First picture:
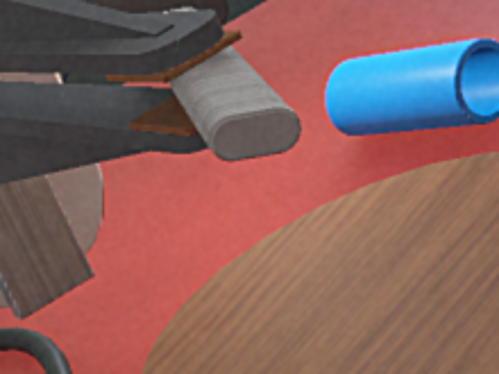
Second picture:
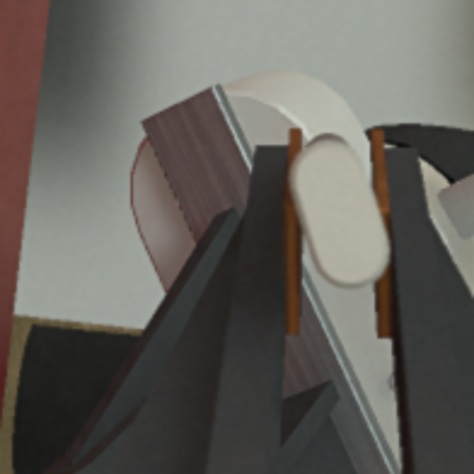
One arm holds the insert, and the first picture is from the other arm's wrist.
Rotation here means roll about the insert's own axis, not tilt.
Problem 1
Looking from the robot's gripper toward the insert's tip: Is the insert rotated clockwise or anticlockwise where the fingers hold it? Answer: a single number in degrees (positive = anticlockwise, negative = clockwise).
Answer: 17
